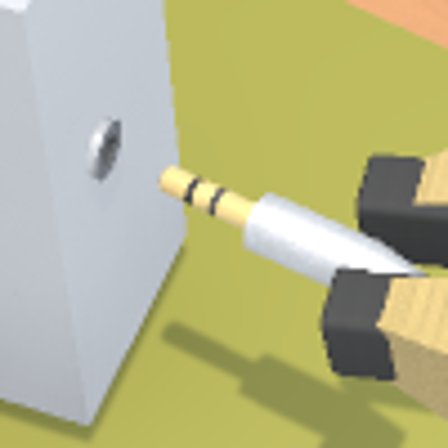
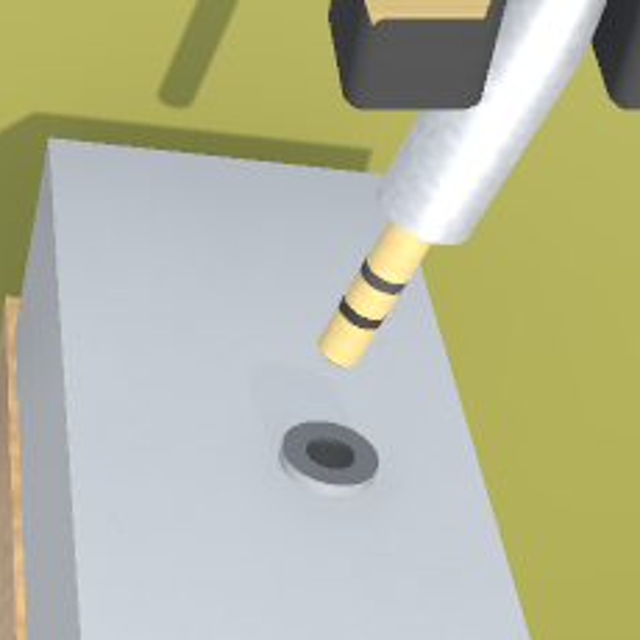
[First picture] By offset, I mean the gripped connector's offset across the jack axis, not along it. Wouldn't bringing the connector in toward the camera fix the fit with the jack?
Yes
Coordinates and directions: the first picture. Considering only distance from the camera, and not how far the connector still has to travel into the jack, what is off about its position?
It is too far from the camera
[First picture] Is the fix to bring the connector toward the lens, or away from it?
Toward the lens, 3.5 mm.
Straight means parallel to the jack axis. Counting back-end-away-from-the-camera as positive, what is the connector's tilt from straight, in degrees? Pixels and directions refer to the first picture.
-9 degrees
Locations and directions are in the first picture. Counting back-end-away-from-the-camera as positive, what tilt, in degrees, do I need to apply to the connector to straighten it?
9 degrees
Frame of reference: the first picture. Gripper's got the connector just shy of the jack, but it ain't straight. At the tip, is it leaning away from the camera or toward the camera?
Away
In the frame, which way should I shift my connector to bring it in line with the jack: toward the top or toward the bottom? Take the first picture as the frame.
top
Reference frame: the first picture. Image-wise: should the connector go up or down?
Up
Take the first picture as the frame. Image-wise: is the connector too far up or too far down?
Too far down
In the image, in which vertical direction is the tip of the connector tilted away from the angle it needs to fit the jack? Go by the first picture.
Up
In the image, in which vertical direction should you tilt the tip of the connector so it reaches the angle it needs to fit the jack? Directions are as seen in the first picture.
Down
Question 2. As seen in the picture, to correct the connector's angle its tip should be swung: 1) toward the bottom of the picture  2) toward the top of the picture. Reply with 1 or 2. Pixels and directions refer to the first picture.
1
